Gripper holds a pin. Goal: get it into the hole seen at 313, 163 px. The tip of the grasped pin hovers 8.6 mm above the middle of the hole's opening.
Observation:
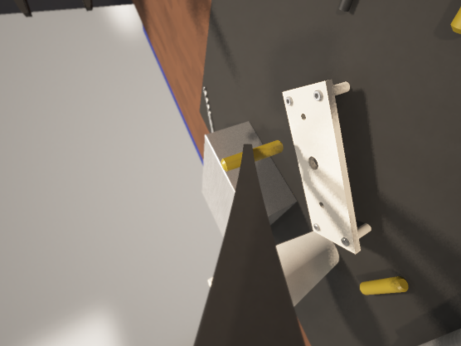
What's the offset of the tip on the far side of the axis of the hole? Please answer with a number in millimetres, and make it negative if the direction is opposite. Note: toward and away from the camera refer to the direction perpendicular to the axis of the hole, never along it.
11

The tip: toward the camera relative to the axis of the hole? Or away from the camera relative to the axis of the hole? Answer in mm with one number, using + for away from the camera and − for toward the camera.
11

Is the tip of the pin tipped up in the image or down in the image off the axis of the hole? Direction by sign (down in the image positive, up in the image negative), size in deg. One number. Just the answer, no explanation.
1.9

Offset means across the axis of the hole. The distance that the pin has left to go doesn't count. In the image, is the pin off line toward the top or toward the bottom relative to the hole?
Toward the top

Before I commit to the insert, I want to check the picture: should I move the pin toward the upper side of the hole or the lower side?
Move it toward the lower side in the picture.

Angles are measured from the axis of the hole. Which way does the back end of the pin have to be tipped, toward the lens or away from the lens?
Toward the lens

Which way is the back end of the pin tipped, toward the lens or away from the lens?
Away from the lens
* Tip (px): (281, 145)
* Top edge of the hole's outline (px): (310, 156)
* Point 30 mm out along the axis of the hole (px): (268, 183)
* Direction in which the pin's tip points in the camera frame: [0.89, -0.32, 0.32]
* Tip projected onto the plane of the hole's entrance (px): (292, 141)
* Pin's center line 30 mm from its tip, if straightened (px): (235, 162)
